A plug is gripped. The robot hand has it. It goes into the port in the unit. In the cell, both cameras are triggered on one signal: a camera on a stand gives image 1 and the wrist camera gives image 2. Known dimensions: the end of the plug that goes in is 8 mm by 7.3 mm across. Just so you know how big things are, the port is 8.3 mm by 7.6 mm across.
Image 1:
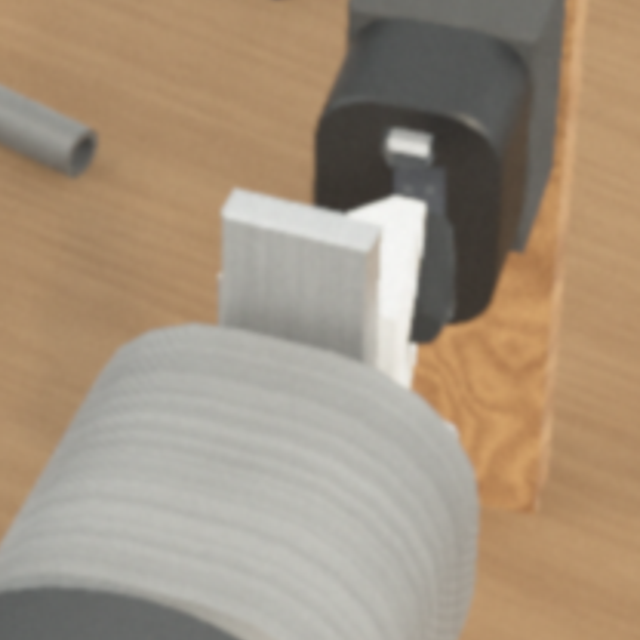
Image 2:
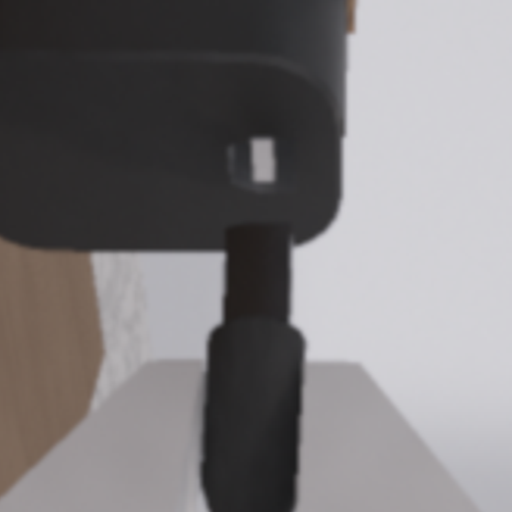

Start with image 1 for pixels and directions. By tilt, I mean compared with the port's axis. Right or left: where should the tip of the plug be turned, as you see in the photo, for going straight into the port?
right
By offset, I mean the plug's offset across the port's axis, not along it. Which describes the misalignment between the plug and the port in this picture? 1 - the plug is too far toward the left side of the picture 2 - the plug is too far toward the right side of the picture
2
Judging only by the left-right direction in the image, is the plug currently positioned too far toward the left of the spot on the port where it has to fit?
No
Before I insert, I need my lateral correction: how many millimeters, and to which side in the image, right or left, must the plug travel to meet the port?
3.5 mm, left
